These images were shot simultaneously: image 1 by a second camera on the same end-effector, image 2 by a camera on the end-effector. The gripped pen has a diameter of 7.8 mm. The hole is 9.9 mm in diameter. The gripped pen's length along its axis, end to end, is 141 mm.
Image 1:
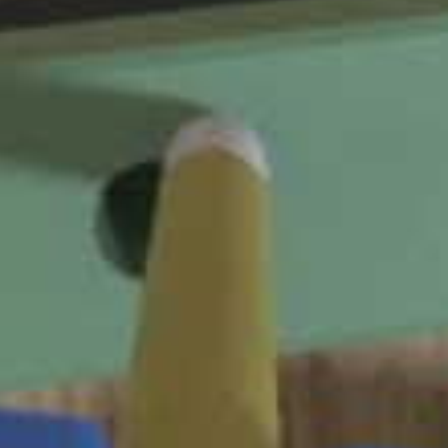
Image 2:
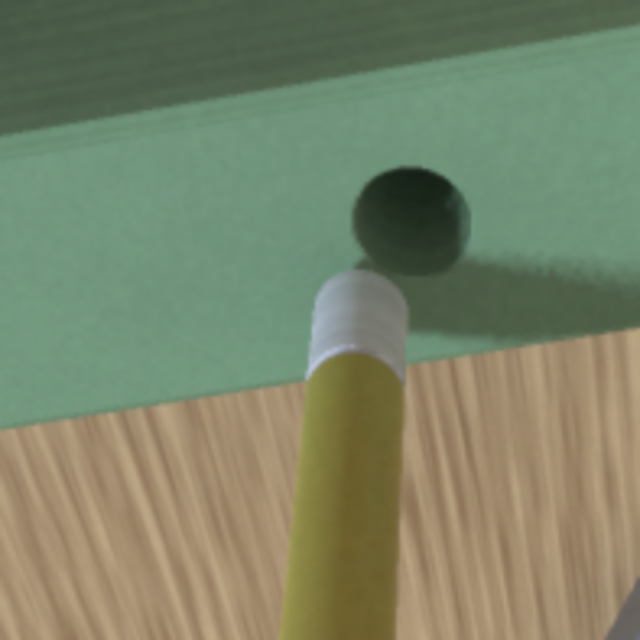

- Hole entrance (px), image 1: x=155, y=222
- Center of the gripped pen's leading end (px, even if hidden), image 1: x=215, y=162
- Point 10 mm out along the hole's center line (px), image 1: x=152, y=246
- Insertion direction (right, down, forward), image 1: [-0.15, -0.14, 0.98]
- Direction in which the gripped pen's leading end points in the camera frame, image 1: [-0.14, -0.17, 0.98]
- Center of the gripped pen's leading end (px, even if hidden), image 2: x=361, y=307
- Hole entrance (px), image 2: x=412, y=224
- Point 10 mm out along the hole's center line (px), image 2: x=409, y=287
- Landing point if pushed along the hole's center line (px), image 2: x=363, y=286
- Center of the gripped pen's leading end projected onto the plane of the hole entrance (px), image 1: x=215, y=155
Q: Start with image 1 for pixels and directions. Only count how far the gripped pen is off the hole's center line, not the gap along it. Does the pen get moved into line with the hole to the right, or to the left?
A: left
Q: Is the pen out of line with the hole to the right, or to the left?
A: right
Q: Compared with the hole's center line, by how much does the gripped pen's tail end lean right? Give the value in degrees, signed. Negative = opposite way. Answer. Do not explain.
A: -1
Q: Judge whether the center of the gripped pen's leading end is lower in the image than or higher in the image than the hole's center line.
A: Higher
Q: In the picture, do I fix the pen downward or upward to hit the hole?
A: Fix it downward in the picture.
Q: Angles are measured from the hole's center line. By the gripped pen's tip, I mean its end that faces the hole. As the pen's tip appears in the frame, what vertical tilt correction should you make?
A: Tip tilted down
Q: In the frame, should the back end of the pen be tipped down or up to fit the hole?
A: up
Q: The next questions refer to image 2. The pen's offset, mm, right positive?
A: -3.7 mm
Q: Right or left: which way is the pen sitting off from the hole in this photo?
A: left
